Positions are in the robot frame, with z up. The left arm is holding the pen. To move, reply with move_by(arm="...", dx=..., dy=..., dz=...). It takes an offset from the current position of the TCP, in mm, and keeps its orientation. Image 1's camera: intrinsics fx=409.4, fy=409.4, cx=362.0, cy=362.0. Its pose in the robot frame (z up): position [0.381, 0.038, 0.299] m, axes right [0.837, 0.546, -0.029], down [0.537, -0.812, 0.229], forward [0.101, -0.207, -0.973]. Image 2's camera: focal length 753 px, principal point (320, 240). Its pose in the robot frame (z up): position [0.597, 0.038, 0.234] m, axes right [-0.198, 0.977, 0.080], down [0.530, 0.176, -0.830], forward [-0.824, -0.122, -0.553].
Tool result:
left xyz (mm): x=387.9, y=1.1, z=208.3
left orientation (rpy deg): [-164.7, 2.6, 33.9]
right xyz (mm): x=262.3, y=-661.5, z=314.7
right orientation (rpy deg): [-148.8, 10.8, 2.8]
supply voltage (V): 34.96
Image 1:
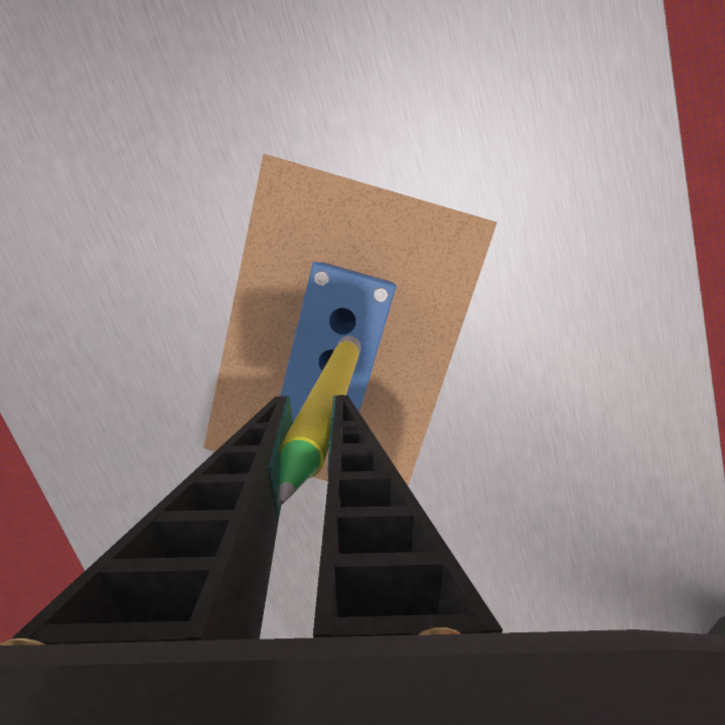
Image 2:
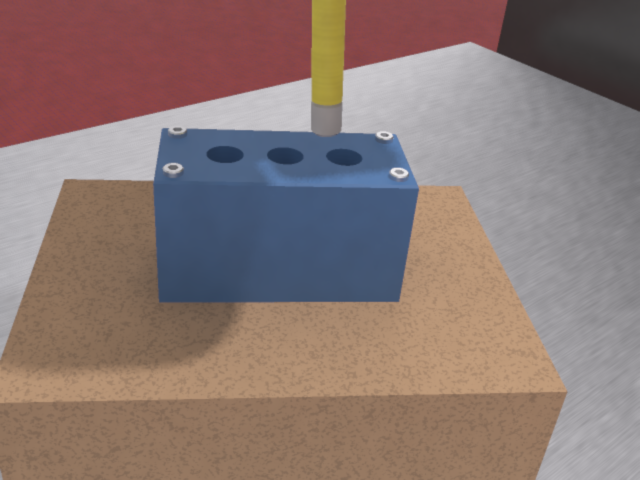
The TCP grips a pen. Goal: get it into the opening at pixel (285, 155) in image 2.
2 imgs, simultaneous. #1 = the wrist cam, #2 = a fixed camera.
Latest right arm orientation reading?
[-148.8, 10.8, 2.8]

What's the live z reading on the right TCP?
314.7
